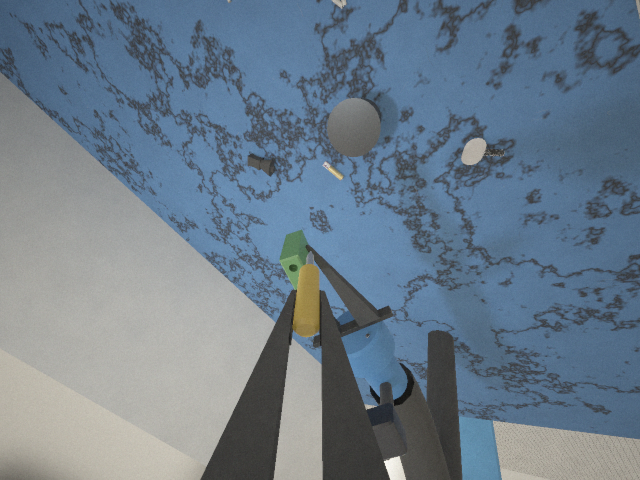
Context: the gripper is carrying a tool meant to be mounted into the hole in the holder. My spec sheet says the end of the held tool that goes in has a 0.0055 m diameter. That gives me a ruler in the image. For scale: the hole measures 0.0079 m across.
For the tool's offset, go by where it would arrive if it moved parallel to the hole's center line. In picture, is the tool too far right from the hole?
Yes
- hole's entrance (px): [293, 268]
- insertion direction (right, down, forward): [0.01, -0.49, 0.87]
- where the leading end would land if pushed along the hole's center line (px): [311, 247]

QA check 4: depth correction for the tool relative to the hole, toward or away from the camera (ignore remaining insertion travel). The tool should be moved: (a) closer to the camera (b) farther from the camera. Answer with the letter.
b

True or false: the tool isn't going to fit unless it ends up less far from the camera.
False
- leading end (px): [310, 251]
